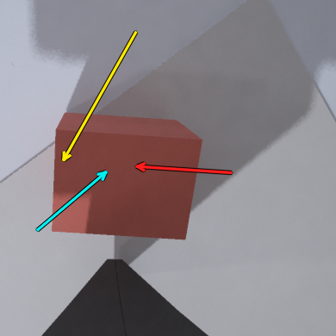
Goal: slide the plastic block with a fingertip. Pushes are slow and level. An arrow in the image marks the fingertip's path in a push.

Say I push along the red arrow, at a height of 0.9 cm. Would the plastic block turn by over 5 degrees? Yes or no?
No
